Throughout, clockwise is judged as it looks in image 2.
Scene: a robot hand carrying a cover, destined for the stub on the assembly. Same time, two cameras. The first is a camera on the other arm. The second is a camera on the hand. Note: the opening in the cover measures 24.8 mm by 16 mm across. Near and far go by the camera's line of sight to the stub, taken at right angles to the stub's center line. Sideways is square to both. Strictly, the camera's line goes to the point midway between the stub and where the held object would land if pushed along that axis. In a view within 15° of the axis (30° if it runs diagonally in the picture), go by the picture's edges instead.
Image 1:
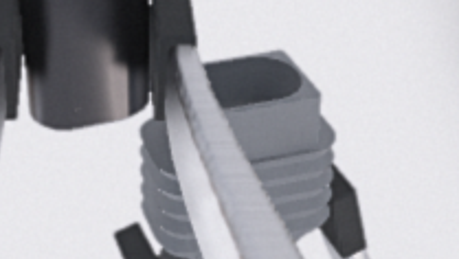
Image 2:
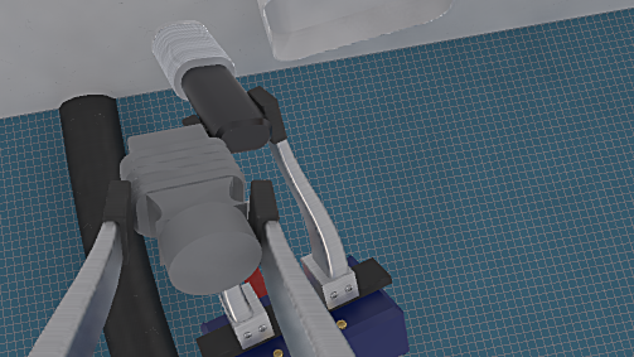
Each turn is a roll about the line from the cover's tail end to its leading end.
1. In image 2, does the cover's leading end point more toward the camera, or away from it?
Away

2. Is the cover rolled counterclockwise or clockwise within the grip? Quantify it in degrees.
Counterclockwise, 3 deg
